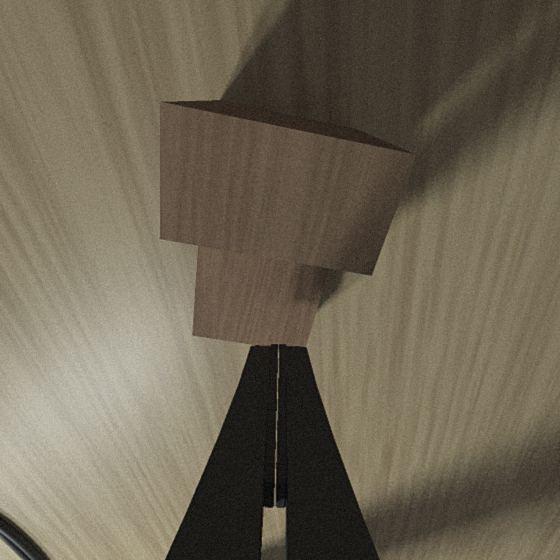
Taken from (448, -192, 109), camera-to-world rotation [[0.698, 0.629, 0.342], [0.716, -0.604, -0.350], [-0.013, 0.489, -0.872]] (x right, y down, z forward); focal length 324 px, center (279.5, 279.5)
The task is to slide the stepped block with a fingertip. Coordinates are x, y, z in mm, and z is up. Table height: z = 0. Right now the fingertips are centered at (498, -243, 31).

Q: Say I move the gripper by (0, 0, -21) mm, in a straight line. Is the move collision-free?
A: No

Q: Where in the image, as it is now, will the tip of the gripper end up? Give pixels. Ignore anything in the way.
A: (279, 317)

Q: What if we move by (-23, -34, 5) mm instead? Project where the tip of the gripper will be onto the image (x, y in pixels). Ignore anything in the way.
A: (151, 383)

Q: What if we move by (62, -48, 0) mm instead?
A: (299, 491)
